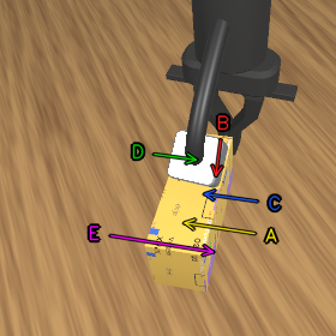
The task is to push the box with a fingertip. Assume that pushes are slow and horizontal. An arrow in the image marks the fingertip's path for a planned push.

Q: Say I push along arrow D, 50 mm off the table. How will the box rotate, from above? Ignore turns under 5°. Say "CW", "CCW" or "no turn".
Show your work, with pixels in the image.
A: The push goes from [153, 154] to [196, 159].
In the image, it goes mostly right.
The center of mass is at [195, 208]. Projected to the push's height, it's at [193, 192].
The push's line passes above the center of mass.
Pushing right, above the center of mass, turns it clockwise.
Answer: CW
